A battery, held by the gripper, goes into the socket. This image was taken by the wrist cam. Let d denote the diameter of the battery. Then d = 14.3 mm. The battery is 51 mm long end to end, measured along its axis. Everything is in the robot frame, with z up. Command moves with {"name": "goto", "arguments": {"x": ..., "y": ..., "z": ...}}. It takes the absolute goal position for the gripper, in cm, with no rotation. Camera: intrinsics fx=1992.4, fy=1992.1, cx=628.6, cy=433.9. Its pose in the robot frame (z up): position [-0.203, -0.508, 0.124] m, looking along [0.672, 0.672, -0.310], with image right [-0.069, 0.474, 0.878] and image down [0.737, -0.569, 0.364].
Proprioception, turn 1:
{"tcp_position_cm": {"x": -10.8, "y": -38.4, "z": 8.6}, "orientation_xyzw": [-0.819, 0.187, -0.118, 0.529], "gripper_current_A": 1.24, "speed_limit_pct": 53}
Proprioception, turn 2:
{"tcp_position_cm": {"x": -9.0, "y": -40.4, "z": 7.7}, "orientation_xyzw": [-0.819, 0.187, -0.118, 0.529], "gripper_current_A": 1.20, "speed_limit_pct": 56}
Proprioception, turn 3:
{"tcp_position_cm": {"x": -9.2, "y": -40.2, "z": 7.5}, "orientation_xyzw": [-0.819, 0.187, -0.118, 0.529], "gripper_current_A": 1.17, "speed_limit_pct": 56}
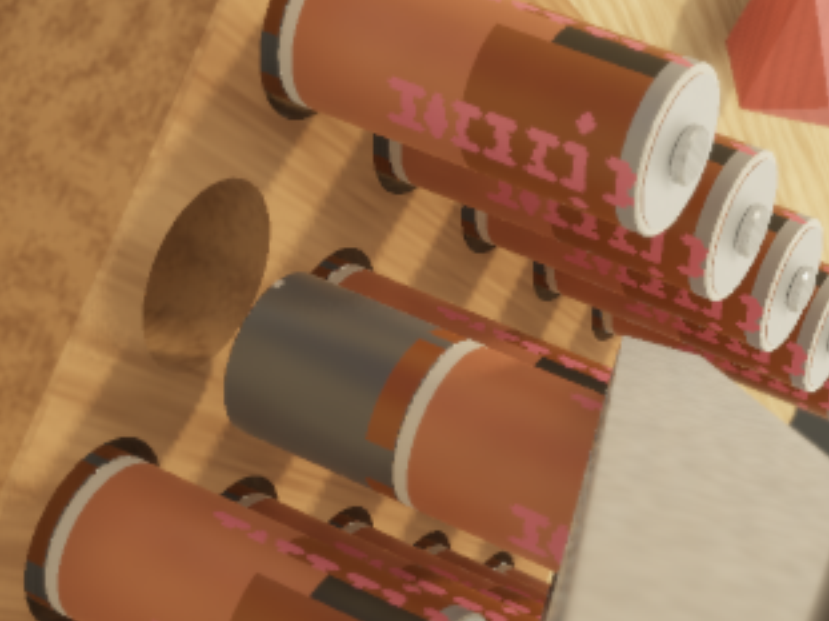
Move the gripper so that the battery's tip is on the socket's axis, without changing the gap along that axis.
{"name": "goto", "arguments": {"x": -9.6, "y": -40.0, "z": 7.5}}
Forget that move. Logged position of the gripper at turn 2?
{"x": -9.0, "y": -40.4, "z": 7.7}
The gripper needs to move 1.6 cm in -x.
{"name": "goto", "arguments": {"x": -10.8, "y": -40.2, "z": 7.5}}
